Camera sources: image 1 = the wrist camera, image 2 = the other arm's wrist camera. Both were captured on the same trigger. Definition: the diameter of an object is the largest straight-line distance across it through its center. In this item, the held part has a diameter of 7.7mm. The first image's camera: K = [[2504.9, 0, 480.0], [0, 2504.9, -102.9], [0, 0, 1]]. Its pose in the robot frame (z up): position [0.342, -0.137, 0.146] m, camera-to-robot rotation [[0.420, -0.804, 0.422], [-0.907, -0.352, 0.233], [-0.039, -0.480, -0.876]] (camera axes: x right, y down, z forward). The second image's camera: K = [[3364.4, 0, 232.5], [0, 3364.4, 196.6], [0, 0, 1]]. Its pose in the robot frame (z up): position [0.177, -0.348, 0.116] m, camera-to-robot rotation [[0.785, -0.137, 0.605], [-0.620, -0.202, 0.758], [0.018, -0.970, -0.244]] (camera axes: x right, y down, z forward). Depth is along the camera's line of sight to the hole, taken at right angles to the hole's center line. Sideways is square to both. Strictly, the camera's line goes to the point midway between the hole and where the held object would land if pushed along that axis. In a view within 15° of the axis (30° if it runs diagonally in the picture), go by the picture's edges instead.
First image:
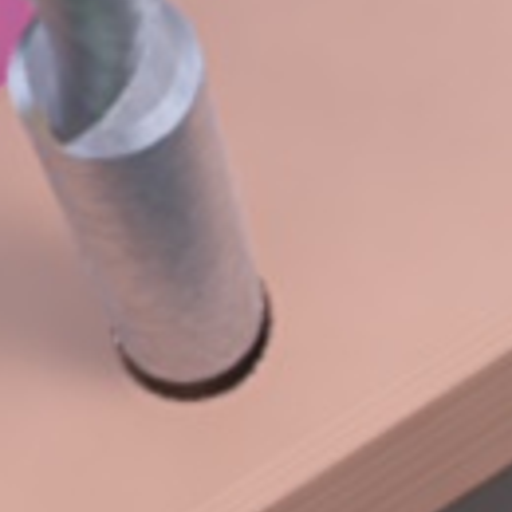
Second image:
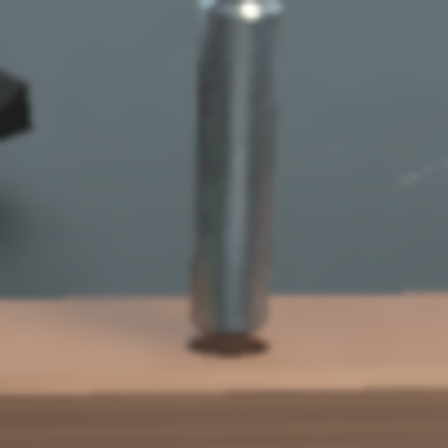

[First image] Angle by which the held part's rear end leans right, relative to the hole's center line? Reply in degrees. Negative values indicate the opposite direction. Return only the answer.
1

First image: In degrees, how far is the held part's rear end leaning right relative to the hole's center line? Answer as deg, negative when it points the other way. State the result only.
1

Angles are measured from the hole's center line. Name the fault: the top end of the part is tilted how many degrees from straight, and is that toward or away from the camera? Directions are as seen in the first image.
2 degrees toward the camera

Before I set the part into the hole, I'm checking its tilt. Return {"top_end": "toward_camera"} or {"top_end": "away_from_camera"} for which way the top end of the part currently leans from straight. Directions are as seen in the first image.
{"top_end": "toward_camera"}

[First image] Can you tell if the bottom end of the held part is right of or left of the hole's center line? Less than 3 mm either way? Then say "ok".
ok

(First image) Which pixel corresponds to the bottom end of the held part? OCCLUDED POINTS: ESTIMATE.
[189, 312]

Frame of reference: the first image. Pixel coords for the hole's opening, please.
[193, 324]

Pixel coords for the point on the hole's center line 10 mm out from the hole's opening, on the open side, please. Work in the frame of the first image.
[164, 257]

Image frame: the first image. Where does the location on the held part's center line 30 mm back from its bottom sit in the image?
[111, 89]

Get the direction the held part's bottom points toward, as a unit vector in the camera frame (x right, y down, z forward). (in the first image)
[0.00, 0.45, 0.89]

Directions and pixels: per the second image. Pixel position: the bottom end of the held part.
[228, 326]

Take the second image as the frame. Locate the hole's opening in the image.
[227, 344]

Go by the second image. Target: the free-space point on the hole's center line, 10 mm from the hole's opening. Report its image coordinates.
[229, 246]

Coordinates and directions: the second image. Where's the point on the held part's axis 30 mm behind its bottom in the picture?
[239, 28]

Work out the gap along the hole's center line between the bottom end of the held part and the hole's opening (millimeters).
2 mm

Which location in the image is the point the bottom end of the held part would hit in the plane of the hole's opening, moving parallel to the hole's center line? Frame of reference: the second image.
[228, 345]

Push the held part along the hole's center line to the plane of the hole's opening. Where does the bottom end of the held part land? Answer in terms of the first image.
[194, 324]
